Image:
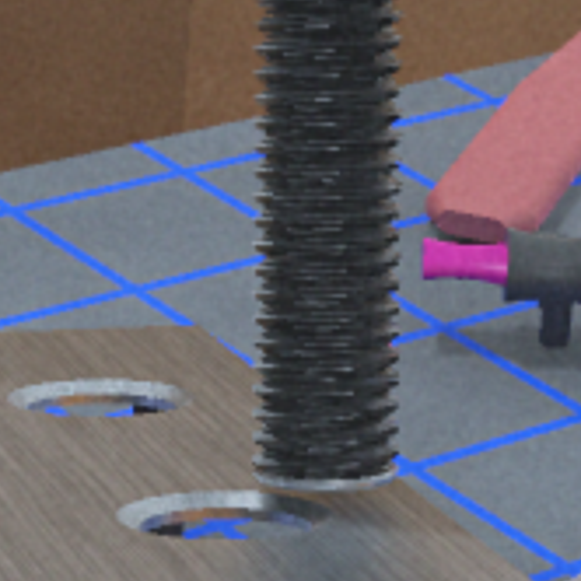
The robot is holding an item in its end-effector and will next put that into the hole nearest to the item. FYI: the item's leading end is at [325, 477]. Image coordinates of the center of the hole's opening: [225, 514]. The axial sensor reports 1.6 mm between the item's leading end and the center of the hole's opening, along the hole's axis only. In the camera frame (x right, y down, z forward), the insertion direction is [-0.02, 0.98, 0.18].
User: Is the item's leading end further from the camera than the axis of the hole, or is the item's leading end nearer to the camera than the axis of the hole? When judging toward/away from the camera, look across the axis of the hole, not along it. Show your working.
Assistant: Tip at [325, 477], hole at [225, 514]
Gap along the axis ≈ 1.6 mm
Pushed straight in, it lands at [325, 496]
Its miss has a component of 18.4 px further from the camera
Scale that way ≈ 2.82 px/mm
Offset = 18.4 / 2.82 = 6.5 mm
Answer: Further
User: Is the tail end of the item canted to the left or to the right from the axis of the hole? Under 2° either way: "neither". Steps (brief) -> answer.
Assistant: Tip at [325, 477]
30 mm back along its center line: [328, 101]
If it were straight, that would be at [328, 101]
The difference has a component of 0.0 px to the right
At about 12.83 px/mm, that's 0.0 / 12.83 = 0.0 mm
Its tail end leans asin(0.0 / 30) = 0° that way
Answer: neither
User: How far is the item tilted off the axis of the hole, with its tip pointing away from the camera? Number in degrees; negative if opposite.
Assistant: 0
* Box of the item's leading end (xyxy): [253, 462, 397, 493]
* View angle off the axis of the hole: 77°
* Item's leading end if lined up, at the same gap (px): [225, 495]
